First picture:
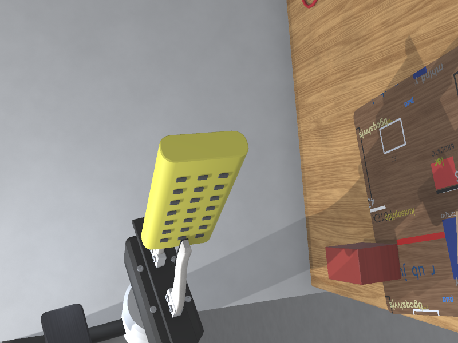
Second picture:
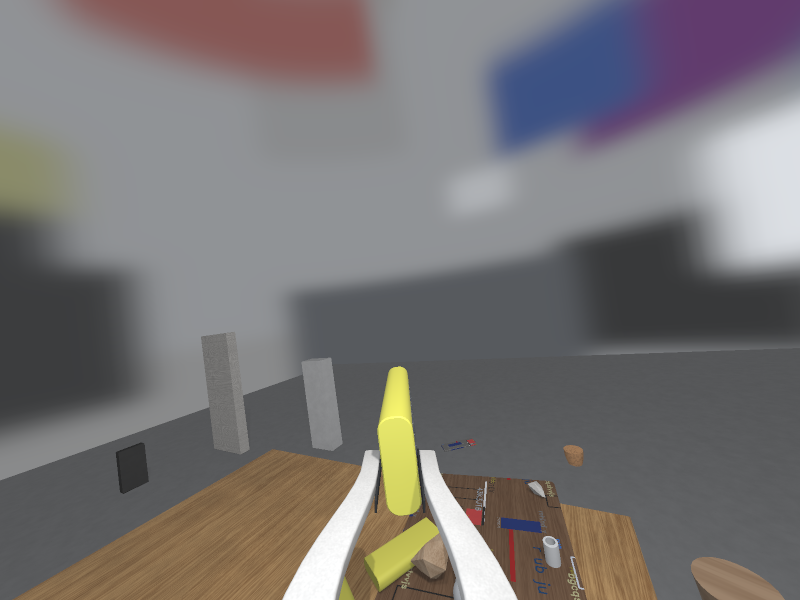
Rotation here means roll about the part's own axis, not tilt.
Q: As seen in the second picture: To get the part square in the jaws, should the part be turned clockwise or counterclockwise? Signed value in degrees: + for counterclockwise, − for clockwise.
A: -7
